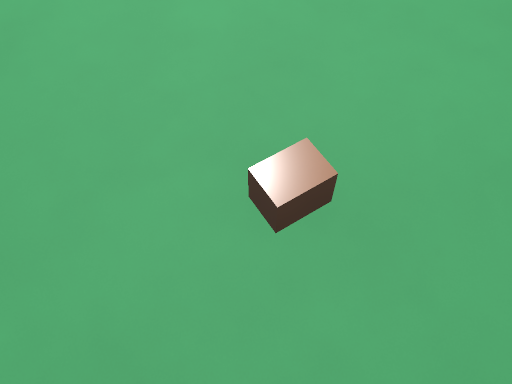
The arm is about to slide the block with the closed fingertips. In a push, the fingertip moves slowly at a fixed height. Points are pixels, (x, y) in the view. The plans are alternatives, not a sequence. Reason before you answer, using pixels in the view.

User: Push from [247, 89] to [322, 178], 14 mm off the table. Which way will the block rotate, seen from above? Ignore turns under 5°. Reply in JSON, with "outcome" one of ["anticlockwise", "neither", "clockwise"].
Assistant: Center of mass: [291, 185]
Looking along the push, its line passes 11 mm left of the center of mass.
Pushing on the left turns it clockwise.
Answer: {"outcome": "clockwise"}

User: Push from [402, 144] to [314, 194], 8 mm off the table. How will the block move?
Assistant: Center of mass: [291, 185]
Looking along the push, its line passes 7 mm left of the center of mass.
Pushing on the left turns it clockwise.
Answer: It slides, and turns clockwise by about 25° (seen from above).

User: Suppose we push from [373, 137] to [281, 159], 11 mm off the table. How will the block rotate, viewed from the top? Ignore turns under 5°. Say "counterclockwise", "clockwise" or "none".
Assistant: Center of mass: [291, 185]
Looking along the push, its line passes 14 mm right of the center of mass.
Pushing on the right turns it counterclockwise.
Answer: counterclockwise
